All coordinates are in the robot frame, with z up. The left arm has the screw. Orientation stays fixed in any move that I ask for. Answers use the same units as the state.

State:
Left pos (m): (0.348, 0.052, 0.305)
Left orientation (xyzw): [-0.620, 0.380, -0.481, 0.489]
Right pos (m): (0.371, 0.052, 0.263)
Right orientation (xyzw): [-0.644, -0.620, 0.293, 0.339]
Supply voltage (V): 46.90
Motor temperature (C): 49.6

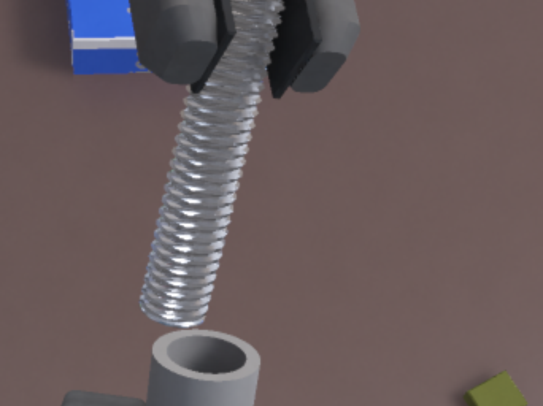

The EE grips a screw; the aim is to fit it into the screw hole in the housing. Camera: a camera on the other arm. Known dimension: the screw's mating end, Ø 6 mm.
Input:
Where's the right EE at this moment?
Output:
(0.371, 0.052, 0.263)

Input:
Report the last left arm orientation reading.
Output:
[-0.620, 0.380, -0.481, 0.489]
